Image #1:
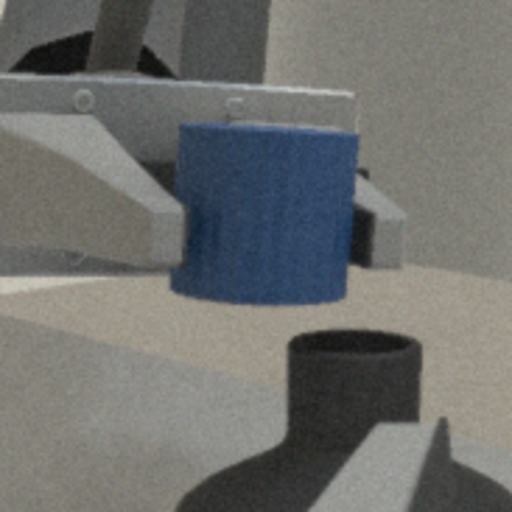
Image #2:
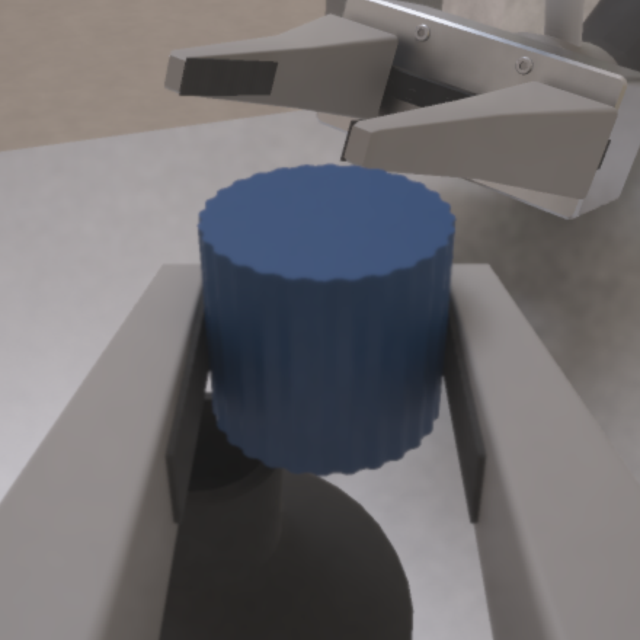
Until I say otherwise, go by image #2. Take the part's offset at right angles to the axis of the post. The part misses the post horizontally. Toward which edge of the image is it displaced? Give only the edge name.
right

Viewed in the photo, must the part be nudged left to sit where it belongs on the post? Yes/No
Yes

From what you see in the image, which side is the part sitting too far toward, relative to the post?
The right

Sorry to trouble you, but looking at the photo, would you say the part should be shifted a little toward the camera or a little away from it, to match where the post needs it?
away

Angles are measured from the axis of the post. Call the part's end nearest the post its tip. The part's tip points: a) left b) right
b

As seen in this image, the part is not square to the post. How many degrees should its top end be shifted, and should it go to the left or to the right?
2 degrees, to the right
